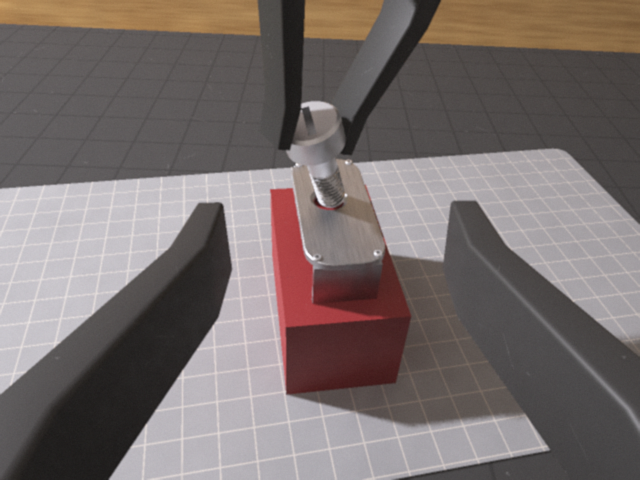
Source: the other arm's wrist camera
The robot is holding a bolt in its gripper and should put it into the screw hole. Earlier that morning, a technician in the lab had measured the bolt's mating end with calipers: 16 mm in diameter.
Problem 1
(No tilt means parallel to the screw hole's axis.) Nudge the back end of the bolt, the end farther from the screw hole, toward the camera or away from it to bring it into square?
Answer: Away from it
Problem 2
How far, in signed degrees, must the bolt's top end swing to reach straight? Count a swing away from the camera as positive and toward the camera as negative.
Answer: +13°
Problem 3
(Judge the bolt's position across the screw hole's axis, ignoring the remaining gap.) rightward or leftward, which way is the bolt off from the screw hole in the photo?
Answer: rightward
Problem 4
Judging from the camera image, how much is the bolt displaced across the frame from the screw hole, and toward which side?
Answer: 1.7 mm toward the right
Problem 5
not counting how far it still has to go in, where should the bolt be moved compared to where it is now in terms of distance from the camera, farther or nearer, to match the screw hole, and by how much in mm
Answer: farther, 2.4 mm
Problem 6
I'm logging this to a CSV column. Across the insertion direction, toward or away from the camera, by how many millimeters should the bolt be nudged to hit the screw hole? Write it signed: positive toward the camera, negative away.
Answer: -2.4
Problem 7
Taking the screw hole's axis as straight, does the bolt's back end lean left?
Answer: yes
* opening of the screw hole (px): [329, 198]
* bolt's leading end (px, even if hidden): [332, 197]
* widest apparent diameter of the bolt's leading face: 26 px
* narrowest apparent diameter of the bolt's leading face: 19 px
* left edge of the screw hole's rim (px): [313, 197]
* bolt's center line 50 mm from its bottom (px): [312, 132]
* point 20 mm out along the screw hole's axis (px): [330, 168]
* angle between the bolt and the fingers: 38°
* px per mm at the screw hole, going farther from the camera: 1.1
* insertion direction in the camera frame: [-0.05, 0.76, 0.65]
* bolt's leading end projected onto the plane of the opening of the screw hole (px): [331, 200]
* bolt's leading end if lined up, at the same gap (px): [329, 194]
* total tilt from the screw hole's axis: 19°
